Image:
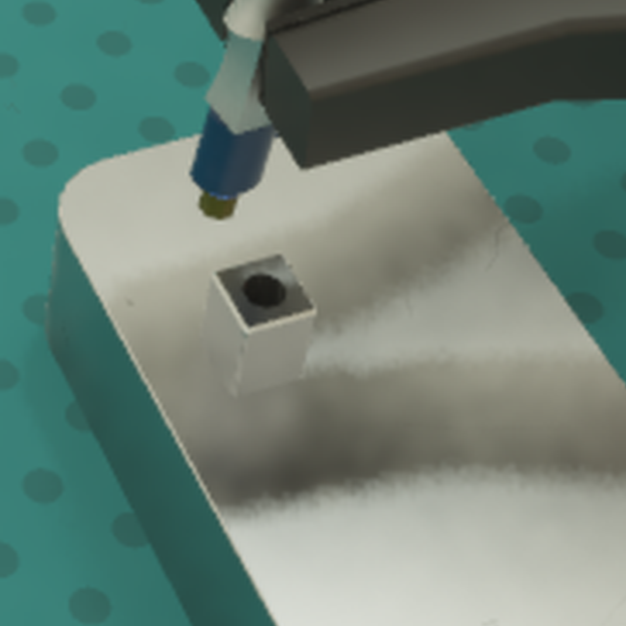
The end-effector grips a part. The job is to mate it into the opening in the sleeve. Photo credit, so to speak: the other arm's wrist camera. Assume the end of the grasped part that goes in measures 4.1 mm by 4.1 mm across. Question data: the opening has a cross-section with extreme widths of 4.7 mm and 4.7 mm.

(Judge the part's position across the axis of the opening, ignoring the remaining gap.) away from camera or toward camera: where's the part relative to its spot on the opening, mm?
away from camera, 6.4 mm

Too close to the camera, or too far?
Too far.

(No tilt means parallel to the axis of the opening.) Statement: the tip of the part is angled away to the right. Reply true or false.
false

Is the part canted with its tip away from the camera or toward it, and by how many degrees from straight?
Tip toward the camera, 6.4°

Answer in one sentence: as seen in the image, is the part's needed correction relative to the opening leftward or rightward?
Its needed correction is rightward.

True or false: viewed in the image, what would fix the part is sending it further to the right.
True

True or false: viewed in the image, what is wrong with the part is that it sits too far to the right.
False
